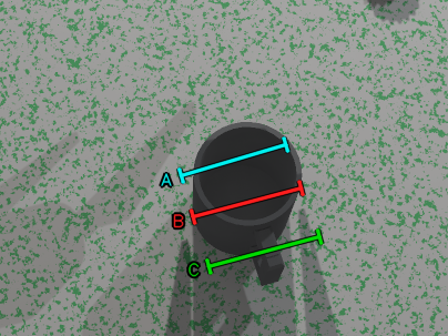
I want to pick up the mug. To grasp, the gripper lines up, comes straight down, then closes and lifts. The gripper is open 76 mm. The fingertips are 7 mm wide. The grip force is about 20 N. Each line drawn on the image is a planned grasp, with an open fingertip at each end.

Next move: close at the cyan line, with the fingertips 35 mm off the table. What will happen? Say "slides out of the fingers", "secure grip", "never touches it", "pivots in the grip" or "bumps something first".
slides out of the fingers
